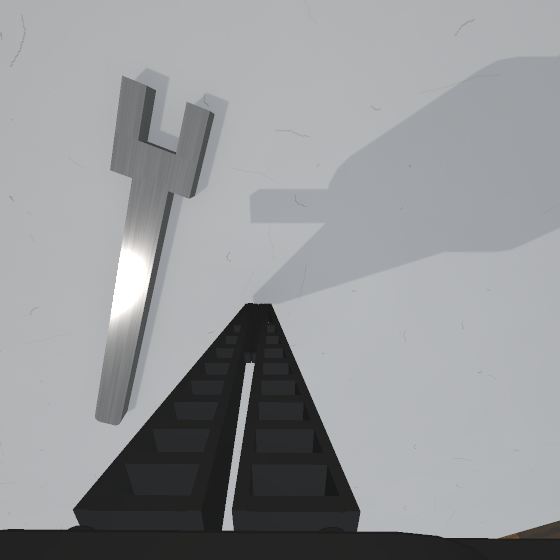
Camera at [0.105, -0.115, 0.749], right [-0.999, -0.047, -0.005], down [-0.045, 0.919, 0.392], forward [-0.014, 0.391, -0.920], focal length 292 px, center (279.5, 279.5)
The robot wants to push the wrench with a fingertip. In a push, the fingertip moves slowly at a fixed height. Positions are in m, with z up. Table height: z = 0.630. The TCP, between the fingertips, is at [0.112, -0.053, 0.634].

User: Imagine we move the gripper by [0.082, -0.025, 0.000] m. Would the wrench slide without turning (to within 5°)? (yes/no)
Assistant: no

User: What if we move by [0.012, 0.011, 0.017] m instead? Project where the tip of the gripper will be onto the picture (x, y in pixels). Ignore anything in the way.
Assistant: [225, 349]
